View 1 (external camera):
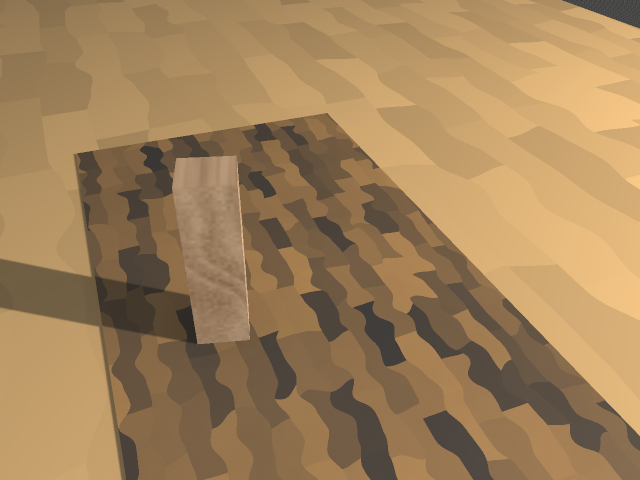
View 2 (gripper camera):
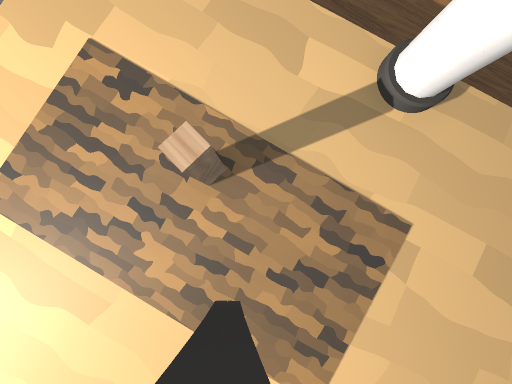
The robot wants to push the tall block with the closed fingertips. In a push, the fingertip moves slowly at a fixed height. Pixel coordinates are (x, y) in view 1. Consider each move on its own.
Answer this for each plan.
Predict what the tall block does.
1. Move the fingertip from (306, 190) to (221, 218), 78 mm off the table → It starts to tip over.
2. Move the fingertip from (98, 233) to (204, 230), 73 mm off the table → It starts to tip over.
